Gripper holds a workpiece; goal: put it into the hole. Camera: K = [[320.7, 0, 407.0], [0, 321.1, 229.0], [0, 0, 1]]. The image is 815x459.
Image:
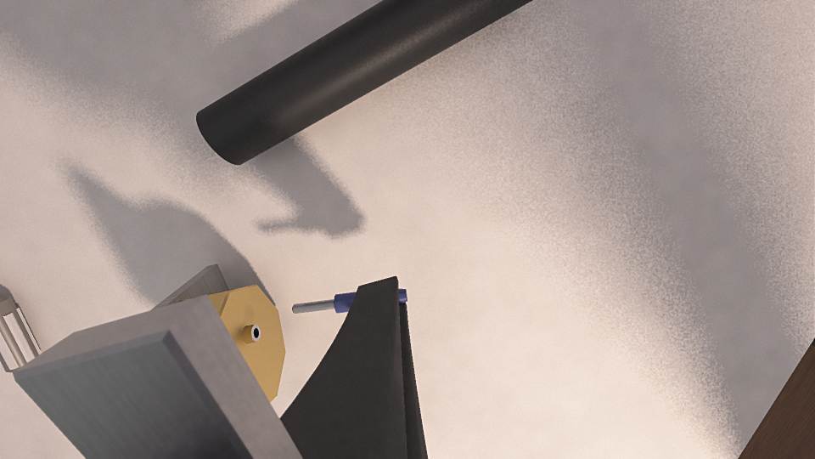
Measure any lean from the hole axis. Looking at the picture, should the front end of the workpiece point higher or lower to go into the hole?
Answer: lower
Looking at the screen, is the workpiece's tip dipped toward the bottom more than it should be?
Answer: No
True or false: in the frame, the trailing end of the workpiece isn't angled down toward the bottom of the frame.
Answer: False
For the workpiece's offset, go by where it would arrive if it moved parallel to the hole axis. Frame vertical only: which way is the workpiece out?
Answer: Toward the top
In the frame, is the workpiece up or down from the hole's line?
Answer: It's up from the line in the frame.
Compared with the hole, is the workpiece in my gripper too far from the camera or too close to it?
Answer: It's too close to the camera.
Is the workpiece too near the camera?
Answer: Yes
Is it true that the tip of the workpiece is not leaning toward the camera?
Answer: No
